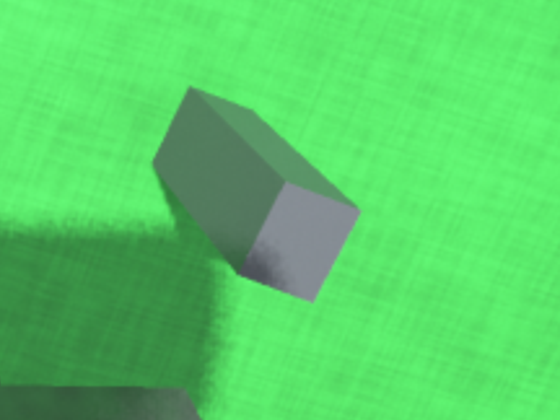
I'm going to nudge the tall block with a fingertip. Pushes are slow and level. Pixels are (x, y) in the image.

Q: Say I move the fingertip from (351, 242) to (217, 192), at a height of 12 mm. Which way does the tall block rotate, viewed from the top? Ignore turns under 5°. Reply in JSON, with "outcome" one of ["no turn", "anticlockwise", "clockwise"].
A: {"outcome": "clockwise"}
